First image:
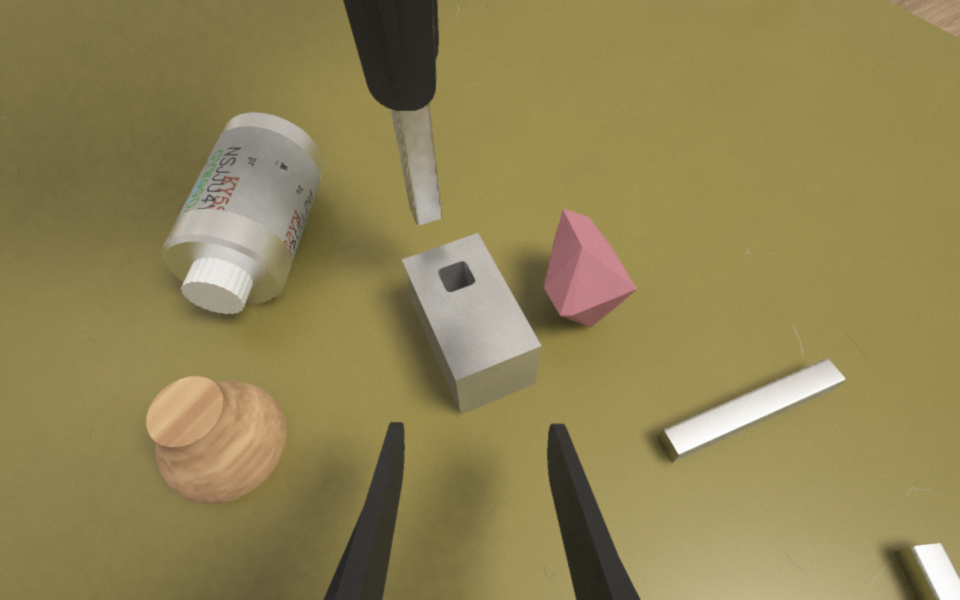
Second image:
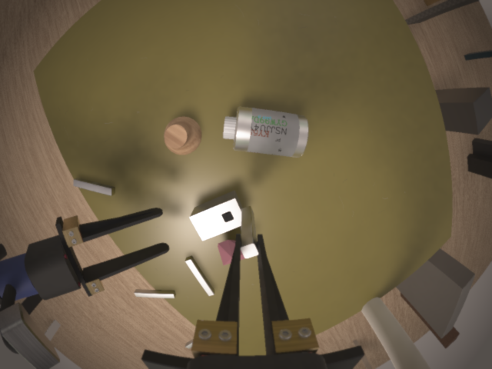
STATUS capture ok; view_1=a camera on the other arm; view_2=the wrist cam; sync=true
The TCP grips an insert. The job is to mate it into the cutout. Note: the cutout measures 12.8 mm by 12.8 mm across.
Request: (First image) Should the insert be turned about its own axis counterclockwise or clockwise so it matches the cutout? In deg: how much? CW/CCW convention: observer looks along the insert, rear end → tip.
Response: counterclockwise, 2 deg

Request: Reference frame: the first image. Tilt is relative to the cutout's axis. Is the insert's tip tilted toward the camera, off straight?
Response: No.

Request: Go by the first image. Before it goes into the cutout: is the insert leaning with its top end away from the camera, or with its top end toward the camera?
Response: toward

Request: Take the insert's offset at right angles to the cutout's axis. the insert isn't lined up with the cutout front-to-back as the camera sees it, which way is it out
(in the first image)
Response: back, away from the camera

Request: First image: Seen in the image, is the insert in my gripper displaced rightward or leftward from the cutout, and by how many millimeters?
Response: Leftward, 8.8 mm

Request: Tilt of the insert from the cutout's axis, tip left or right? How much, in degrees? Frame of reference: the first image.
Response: 0 deg

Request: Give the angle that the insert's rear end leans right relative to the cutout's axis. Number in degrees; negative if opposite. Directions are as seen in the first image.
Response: 0

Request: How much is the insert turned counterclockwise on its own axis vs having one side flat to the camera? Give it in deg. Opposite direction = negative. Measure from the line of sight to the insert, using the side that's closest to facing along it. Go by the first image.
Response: 12

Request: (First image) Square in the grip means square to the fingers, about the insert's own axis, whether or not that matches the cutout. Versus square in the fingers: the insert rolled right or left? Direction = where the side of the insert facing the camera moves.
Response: right
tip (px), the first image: [425, 211]
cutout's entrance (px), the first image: [456, 276]
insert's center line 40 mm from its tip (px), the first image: [414, 138]
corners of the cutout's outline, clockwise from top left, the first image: [436, 270], [464, 259], [477, 282], [447, 293]
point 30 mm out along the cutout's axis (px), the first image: [451, 228]
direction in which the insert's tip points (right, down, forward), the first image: [0.01, 0.50, 0.87]
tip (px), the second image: [247, 211]
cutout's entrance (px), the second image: [227, 216]
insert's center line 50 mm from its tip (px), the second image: [248, 233]
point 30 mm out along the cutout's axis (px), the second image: [227, 228]
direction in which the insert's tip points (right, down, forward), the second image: [-0.03, -0.28, 0.96]
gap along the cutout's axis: 13.9 mm
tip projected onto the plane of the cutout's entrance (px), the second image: [246, 207]
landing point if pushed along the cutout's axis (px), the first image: [429, 233]

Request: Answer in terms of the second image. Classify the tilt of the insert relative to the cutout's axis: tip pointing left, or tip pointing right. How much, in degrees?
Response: right, 3 deg

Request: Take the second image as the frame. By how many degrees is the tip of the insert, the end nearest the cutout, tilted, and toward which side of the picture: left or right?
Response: 3° to the right
